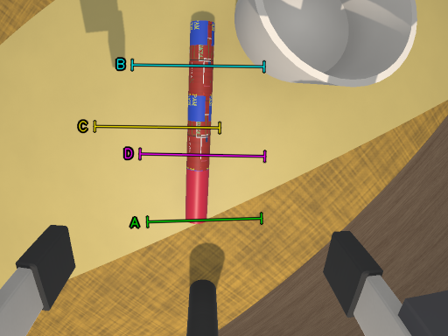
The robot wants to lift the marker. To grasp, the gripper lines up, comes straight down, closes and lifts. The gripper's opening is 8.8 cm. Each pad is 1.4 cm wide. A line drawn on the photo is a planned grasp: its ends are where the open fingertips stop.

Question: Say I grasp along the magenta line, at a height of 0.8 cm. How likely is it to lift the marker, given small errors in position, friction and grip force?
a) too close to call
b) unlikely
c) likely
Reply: c
